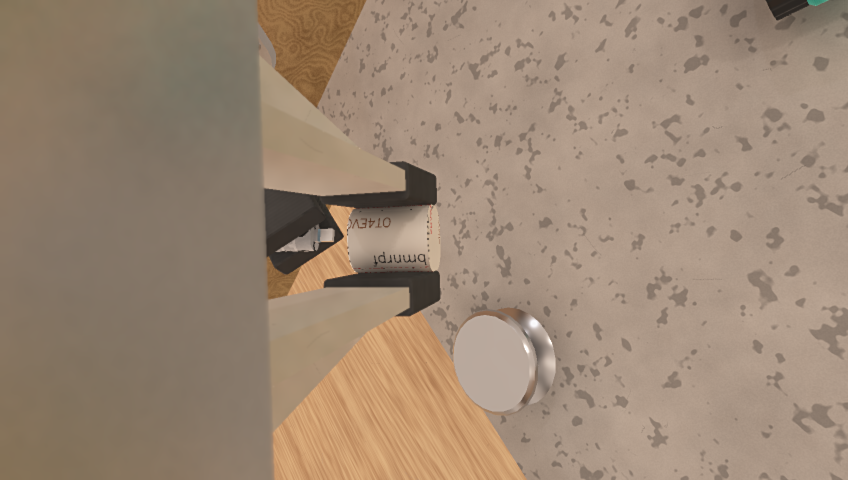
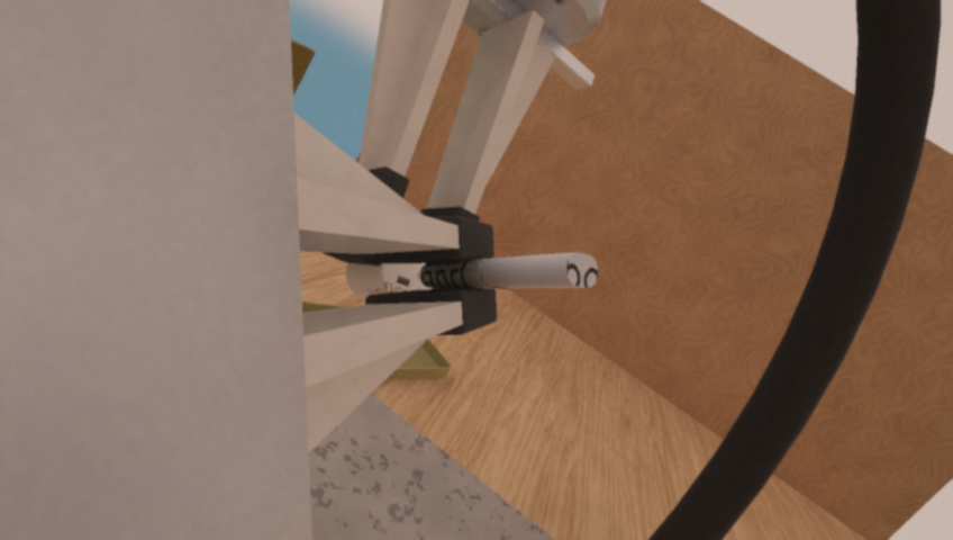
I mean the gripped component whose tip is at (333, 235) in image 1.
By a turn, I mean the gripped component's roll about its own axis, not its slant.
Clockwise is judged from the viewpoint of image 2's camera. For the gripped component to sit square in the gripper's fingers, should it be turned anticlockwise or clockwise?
Anticlockwise

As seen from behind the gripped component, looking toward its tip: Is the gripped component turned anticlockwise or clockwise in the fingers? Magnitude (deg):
9° clockwise

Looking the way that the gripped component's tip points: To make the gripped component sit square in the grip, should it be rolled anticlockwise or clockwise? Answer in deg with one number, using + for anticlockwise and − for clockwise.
9
